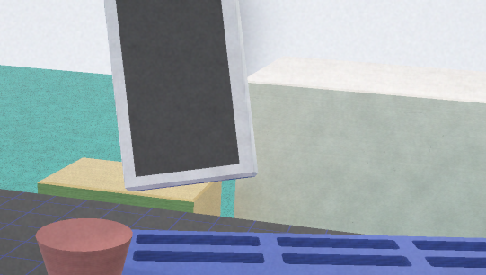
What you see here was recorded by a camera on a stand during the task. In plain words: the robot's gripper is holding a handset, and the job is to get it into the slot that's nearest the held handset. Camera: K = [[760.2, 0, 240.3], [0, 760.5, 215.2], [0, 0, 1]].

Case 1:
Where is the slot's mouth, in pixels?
(199, 256)

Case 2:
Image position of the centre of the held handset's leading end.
(191, 184)

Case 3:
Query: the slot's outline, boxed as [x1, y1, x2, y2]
[132, 250, 265, 263]

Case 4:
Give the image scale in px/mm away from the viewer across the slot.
0.9

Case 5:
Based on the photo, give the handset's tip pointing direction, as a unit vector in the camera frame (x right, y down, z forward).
[0.11, 0.99, 0.00]

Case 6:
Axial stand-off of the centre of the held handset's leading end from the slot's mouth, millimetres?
30 mm

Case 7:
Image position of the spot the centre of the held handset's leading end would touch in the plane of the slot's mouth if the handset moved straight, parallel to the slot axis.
(189, 256)

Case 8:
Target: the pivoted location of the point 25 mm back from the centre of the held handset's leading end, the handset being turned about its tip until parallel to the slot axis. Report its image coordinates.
(193, 119)

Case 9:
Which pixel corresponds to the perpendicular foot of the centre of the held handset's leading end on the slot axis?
(201, 184)

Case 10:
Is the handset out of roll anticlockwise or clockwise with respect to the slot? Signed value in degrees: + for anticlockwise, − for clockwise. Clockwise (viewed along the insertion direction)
-13.4

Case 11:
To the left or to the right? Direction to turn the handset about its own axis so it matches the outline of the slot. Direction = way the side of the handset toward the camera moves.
Right

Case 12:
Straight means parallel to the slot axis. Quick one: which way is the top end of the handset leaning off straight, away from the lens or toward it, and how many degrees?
Away from the lens, 19.2°

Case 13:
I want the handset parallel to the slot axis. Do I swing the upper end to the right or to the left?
Right
